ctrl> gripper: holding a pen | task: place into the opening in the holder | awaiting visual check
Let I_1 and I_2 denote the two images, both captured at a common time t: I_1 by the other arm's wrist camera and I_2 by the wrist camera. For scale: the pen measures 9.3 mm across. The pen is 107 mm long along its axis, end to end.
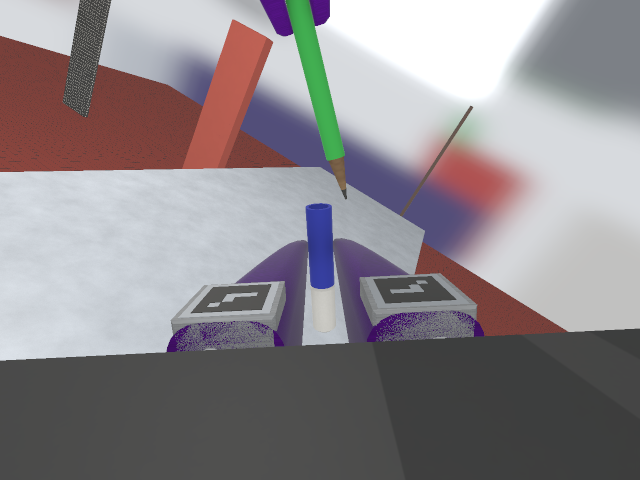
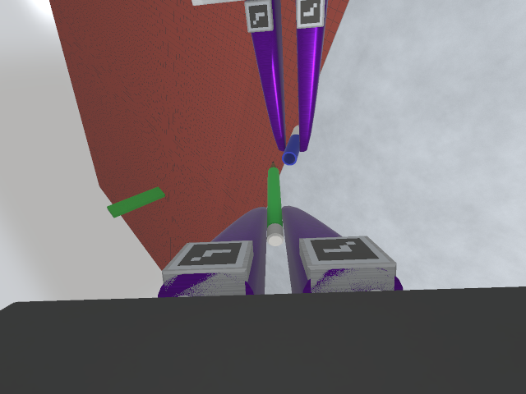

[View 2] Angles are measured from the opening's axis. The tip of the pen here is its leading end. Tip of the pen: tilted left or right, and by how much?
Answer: Left by 11°

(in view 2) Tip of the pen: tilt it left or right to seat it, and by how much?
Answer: Right by 11°

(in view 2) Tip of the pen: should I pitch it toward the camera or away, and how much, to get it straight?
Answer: Toward, 7°

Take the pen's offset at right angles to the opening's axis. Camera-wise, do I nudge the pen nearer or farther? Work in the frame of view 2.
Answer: nearer

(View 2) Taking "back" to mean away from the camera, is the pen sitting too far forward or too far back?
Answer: too far back

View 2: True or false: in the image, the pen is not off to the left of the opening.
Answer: False

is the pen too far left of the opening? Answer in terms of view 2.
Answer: yes
